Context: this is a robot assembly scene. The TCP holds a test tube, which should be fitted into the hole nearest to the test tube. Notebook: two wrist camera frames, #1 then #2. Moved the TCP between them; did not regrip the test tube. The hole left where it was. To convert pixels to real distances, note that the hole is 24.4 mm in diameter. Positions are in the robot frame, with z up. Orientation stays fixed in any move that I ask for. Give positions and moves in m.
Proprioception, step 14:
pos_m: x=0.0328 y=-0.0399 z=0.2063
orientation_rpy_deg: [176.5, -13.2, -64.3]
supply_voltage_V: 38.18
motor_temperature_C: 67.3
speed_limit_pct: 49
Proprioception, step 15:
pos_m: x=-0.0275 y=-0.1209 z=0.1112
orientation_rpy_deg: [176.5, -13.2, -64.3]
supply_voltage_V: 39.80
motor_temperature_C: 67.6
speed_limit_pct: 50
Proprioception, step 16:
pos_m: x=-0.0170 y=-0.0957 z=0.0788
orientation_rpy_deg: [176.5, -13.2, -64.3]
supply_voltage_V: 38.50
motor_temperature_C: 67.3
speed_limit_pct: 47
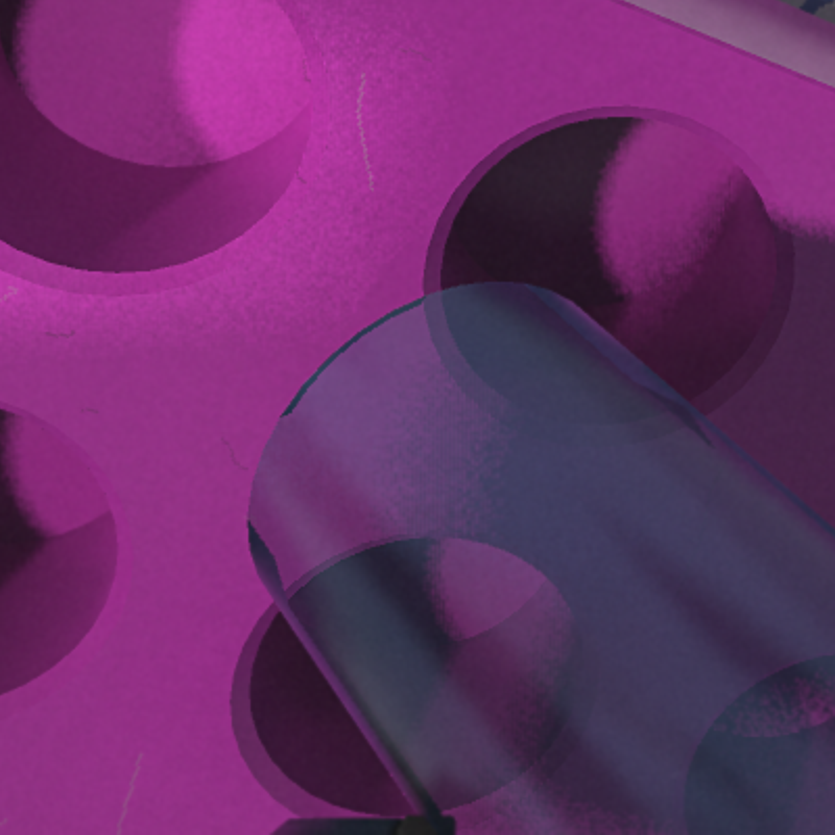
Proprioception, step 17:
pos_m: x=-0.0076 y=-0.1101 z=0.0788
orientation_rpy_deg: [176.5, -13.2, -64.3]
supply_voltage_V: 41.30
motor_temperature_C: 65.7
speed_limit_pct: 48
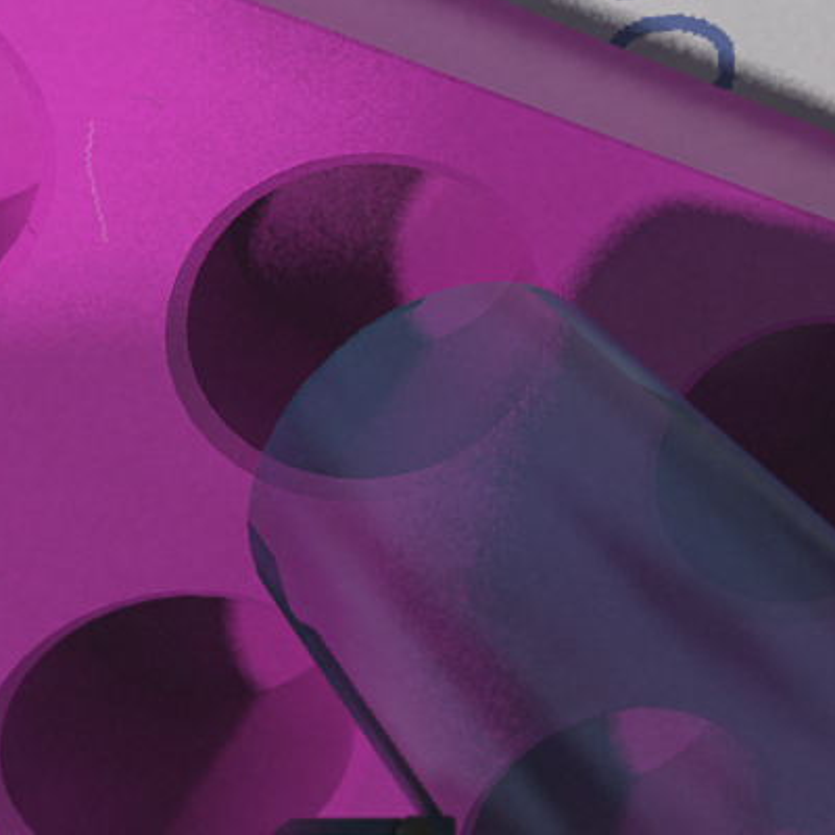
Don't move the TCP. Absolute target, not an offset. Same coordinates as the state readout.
x=-0.0076 y=-0.1101 z=0.0788

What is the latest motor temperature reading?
65.7 C

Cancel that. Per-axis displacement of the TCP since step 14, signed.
x=-0.0404 y=-0.0702 z=-0.1275
